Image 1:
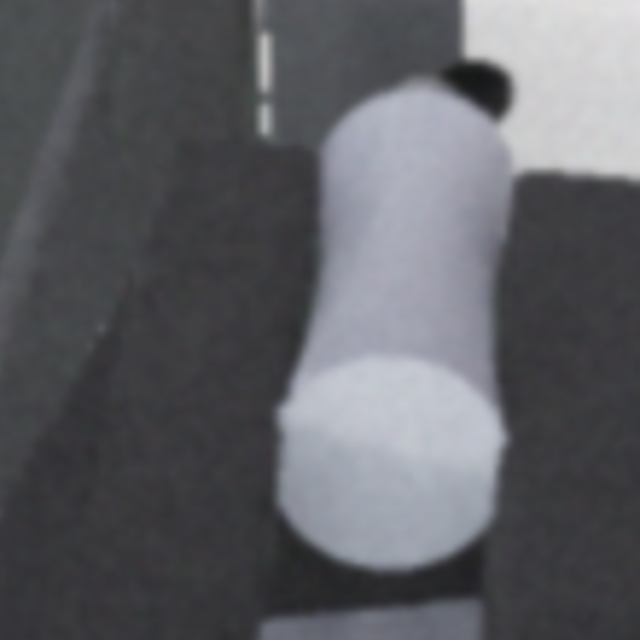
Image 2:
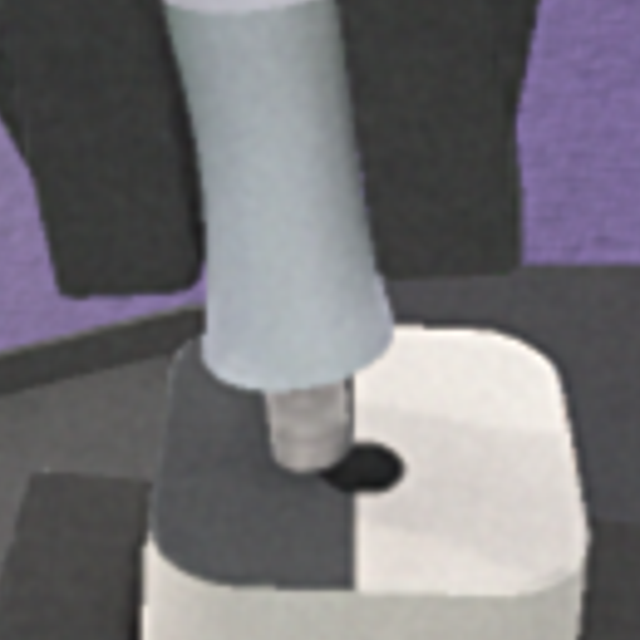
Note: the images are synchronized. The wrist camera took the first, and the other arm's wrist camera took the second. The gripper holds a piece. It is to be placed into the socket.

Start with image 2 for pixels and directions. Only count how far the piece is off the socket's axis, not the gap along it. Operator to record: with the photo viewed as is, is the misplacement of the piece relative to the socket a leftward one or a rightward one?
Leftward

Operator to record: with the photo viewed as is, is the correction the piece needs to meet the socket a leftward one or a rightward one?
Rightward

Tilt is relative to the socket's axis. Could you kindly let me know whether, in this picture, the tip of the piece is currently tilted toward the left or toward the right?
The tip is tilted toward the right.

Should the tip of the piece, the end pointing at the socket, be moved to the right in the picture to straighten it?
No

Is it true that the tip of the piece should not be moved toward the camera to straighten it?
Yes

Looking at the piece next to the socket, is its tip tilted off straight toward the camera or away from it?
Its tip is tilted off toward the camera.
